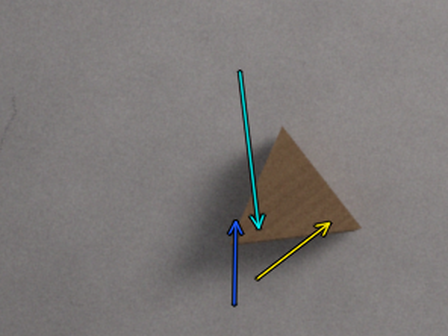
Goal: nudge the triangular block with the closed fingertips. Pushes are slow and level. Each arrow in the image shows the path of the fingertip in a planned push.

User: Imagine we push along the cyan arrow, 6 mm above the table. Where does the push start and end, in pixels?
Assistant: From [239, 71] to [258, 227]

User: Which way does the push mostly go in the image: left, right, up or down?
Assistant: down

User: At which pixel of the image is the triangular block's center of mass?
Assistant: [289, 200]

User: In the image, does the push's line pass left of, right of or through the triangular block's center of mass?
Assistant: Left of it

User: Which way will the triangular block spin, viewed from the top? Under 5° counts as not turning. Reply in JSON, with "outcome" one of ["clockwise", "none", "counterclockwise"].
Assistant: {"outcome": "counterclockwise"}
